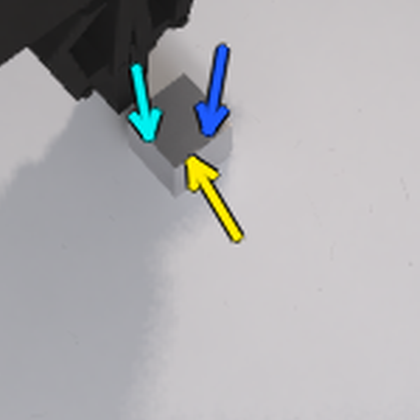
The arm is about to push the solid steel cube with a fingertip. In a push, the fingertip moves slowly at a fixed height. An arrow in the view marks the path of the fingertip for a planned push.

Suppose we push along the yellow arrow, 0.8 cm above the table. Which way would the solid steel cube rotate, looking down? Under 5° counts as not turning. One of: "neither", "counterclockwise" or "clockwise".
neither
